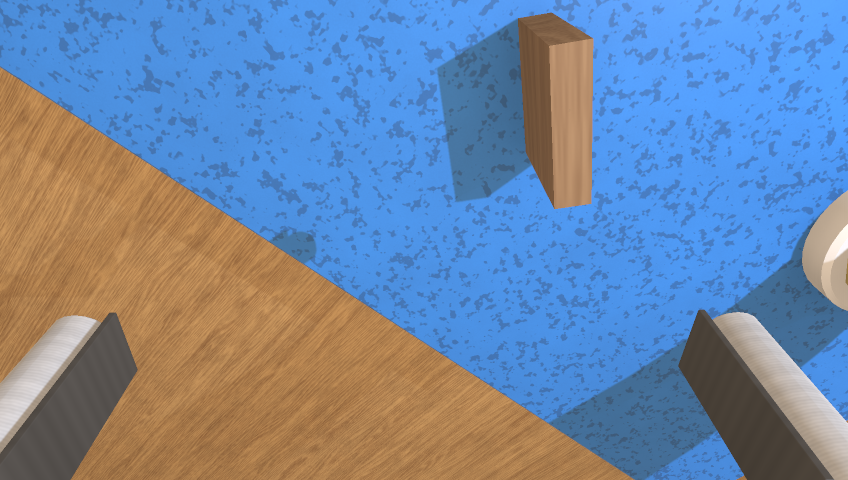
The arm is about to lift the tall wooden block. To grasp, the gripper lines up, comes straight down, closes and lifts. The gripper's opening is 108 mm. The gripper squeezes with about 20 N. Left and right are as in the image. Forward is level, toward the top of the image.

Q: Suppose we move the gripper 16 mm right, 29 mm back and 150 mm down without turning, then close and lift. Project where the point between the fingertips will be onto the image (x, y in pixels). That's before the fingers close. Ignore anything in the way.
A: [445, 168]

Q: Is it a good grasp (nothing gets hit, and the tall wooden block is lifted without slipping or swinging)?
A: No

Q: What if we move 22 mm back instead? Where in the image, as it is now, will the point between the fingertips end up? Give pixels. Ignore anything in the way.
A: [412, 416]

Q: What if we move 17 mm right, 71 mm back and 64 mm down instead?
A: [459, 365]

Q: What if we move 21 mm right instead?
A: [517, 338]

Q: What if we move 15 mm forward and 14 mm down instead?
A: [410, 235]
